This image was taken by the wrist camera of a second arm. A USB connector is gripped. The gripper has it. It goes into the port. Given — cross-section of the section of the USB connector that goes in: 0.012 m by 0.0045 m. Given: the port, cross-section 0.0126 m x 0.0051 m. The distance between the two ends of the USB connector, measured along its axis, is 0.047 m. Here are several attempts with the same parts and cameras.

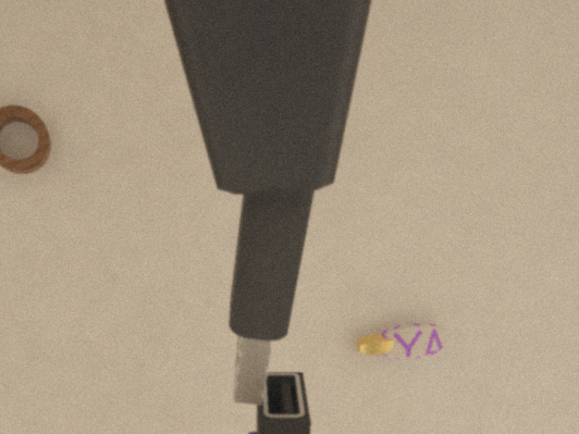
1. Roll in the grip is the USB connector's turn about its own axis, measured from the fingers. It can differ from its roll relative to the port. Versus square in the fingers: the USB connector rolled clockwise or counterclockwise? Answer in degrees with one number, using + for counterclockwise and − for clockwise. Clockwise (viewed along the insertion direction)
4
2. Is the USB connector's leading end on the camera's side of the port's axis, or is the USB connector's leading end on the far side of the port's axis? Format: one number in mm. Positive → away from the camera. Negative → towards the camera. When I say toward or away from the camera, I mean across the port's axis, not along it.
-0.5
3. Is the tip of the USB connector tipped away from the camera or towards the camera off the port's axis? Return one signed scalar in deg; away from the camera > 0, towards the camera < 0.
3
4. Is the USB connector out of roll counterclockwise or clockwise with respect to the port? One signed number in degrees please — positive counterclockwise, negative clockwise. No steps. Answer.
0
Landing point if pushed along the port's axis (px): (247, 394)

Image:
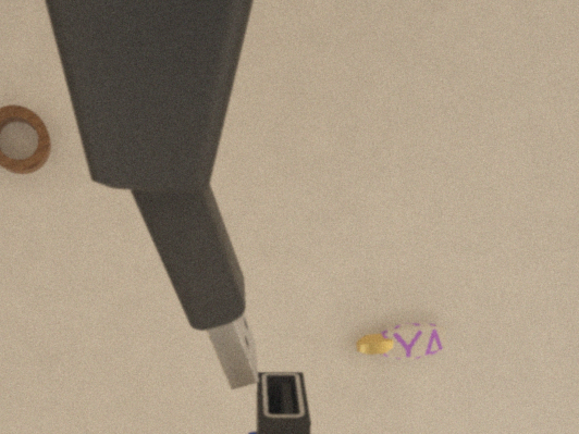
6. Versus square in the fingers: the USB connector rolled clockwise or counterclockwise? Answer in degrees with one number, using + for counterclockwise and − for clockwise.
-1
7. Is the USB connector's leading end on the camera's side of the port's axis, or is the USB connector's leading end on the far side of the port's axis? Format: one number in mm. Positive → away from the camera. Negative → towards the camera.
1.6
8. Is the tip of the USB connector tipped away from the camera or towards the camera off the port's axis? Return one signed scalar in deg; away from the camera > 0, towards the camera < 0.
7
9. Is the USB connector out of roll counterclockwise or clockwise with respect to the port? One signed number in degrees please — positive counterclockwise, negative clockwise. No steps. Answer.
1
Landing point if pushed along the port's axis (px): (244, 388)

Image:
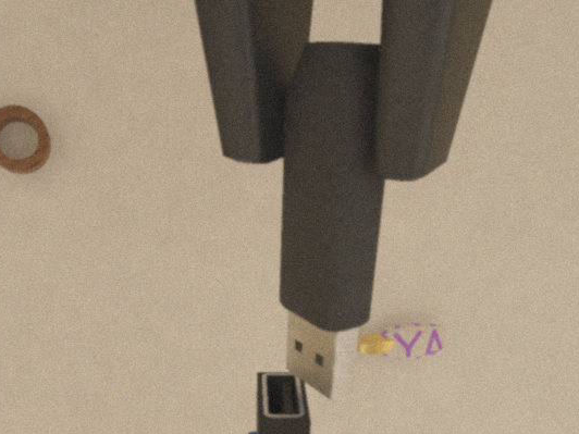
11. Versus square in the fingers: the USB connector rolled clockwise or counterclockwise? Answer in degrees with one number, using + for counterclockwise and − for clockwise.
-28
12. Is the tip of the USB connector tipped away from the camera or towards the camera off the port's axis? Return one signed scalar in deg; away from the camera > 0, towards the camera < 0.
0
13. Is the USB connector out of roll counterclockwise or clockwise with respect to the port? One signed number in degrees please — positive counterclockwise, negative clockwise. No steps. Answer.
32
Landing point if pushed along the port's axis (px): (317, 394)

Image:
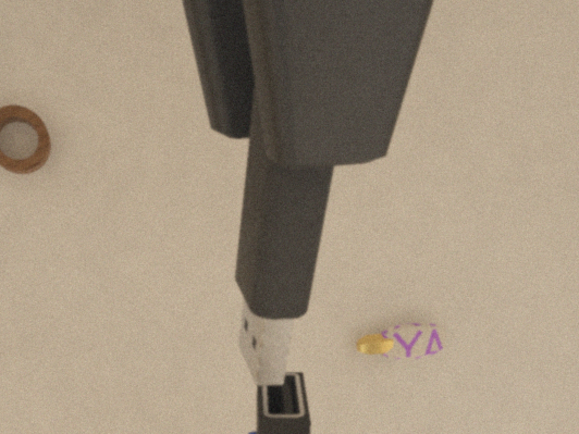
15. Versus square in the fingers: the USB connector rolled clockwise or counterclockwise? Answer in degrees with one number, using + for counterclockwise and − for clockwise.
-6
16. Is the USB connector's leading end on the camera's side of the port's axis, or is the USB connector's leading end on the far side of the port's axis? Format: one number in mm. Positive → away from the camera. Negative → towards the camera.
0.2
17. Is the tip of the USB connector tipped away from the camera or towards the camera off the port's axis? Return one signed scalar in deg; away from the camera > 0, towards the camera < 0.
4
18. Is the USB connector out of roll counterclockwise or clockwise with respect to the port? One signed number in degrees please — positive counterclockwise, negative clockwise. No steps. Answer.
14
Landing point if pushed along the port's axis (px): (259, 392)

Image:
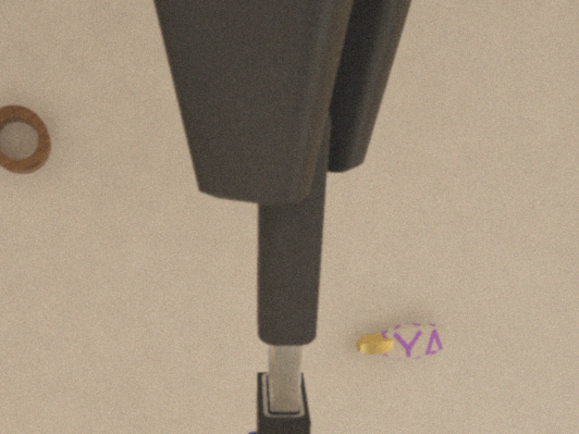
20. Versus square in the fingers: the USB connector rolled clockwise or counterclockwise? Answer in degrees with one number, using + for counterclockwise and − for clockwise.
27
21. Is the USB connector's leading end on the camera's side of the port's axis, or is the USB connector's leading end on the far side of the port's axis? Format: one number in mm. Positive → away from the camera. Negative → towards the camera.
0.1
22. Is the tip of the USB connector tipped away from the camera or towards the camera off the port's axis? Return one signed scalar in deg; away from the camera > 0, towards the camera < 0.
0
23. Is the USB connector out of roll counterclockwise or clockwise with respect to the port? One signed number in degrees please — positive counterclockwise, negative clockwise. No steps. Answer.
0
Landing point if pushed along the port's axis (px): (282, 393)

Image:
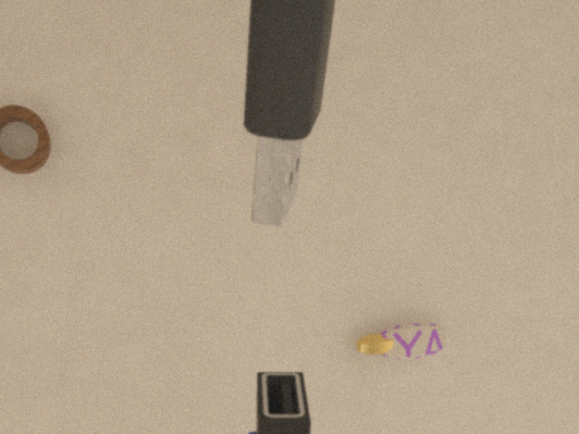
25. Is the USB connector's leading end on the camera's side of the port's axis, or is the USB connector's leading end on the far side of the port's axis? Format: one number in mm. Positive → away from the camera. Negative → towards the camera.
4.1
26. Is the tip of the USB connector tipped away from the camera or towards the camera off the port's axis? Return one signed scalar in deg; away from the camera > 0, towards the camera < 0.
9
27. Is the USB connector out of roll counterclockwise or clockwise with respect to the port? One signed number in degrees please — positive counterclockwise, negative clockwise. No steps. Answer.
-13
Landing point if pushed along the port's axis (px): (270, 380)

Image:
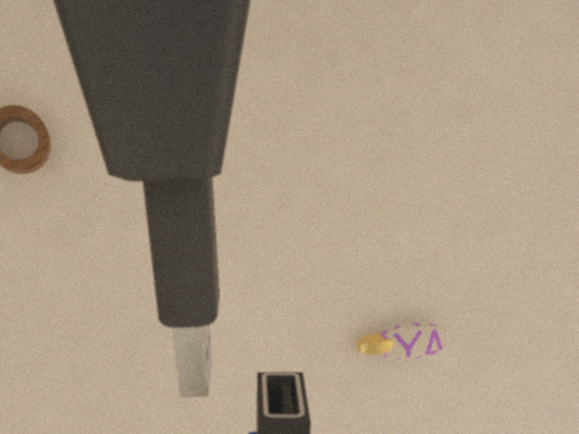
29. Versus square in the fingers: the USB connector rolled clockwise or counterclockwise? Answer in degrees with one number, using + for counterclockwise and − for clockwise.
0
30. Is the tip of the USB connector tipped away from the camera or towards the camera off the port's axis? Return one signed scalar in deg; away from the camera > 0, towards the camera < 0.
-2
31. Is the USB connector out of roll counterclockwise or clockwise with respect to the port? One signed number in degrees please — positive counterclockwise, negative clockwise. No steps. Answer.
0
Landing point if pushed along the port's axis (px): (197, 394)

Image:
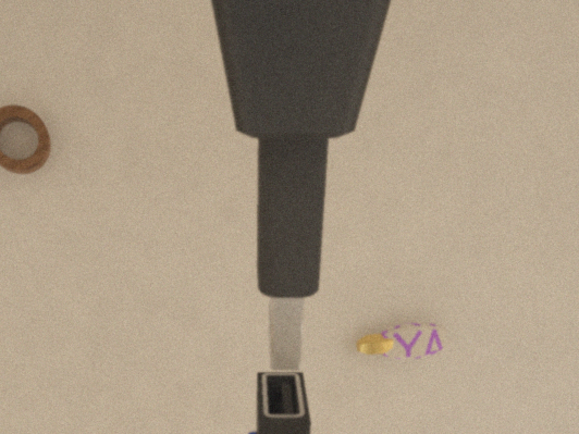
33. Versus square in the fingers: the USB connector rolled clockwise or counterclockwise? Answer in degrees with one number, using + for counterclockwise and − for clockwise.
0
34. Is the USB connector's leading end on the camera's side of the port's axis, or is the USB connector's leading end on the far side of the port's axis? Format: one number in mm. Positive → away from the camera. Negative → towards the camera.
0.0
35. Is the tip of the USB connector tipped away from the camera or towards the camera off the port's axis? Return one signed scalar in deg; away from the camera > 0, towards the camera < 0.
0
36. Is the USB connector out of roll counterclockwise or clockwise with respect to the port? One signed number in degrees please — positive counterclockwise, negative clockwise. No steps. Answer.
0
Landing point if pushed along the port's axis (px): (282, 393)
